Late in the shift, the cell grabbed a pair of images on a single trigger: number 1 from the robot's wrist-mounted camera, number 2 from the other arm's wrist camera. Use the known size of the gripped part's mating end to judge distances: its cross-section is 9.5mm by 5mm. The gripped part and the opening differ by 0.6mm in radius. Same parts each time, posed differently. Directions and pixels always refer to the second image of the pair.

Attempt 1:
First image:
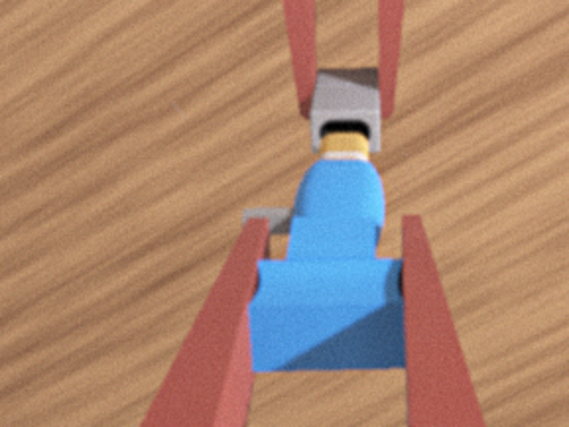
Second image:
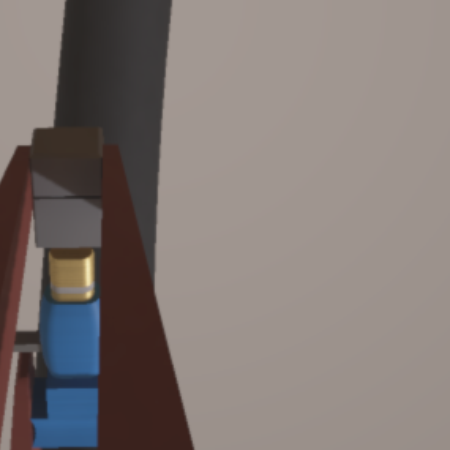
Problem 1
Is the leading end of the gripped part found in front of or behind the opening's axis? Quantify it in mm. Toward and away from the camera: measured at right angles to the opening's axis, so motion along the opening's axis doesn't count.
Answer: 0 mm
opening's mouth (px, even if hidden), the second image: (70, 231)

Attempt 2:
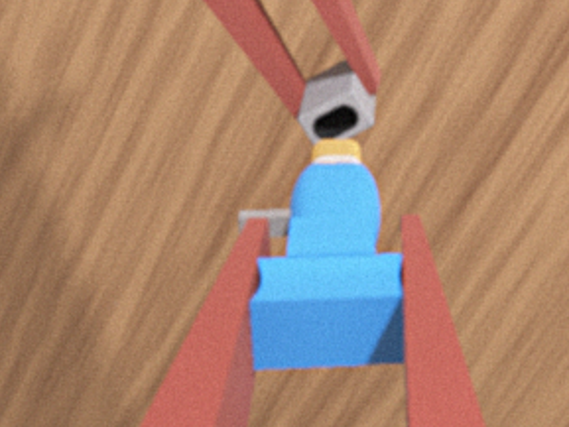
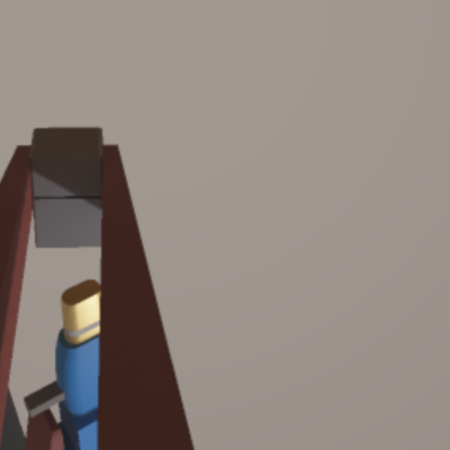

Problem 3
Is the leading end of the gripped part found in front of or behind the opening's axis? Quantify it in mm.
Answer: 1 mm in front
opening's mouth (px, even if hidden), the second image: (70, 231)

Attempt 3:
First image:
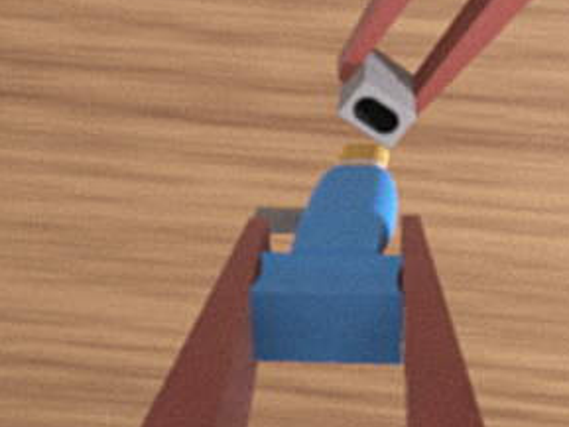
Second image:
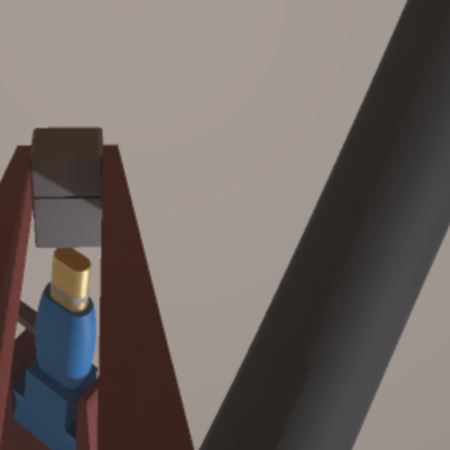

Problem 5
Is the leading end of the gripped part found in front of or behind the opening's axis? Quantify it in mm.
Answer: 4 mm behind
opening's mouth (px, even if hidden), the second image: (70, 231)
